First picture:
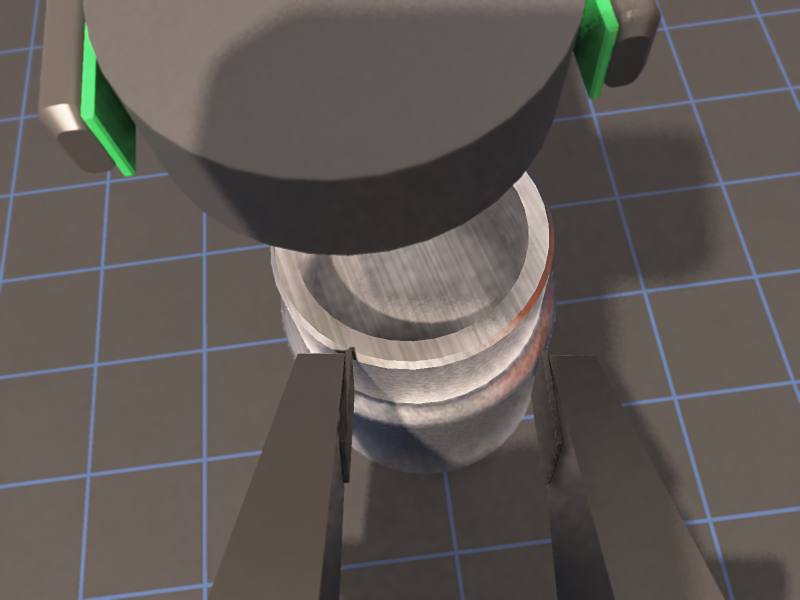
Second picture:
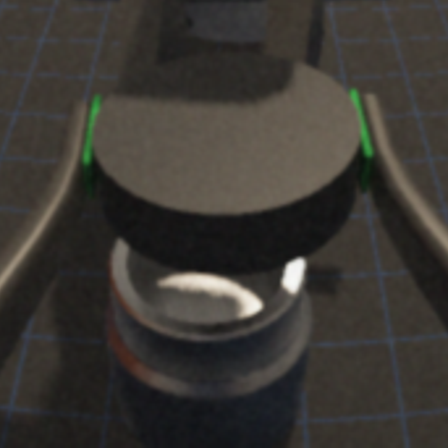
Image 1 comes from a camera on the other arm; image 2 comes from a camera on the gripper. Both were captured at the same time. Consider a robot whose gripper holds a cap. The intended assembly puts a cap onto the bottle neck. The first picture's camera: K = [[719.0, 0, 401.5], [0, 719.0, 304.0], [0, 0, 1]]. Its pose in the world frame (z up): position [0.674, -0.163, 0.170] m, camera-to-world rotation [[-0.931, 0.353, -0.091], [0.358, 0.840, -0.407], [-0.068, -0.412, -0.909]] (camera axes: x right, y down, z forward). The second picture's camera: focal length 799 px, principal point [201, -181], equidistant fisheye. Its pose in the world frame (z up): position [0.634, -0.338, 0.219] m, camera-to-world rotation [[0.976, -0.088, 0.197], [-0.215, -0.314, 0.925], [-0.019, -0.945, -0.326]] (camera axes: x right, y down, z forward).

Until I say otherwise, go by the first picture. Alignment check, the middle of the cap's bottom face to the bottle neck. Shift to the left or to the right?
Right
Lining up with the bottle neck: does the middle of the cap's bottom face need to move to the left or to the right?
Right
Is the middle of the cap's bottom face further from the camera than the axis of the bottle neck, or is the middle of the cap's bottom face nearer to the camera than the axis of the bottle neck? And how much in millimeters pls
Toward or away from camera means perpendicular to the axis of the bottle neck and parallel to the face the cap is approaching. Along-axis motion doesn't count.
6 mm further
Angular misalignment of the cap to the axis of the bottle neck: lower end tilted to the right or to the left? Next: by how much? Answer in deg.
1° left
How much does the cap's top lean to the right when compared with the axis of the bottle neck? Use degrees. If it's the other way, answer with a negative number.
1
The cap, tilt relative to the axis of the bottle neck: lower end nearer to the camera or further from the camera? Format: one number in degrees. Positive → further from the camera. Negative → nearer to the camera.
4
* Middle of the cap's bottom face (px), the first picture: [350, 67]
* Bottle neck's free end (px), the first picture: [410, 232]
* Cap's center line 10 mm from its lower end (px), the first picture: [341, 6]
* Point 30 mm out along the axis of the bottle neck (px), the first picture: [396, 107]
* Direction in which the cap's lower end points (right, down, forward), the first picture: [0.03, 0.36, 0.93]
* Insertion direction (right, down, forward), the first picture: [0.07, 0.41, 0.91]
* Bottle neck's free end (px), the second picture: [207, 259]
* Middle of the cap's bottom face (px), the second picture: [228, 185]
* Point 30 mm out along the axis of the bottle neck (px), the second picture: [204, 170]
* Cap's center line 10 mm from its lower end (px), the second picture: [227, 147]
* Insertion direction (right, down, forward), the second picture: [0.02, 0.95, 0.33]
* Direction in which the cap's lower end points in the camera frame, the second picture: [0.04, 0.96, 0.27]
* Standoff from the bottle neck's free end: 31 mm
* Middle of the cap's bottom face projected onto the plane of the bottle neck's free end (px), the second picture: [228, 279]
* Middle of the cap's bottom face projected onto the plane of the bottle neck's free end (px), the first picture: [376, 205]
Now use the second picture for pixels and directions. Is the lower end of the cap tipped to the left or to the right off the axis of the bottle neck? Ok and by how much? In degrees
1° right
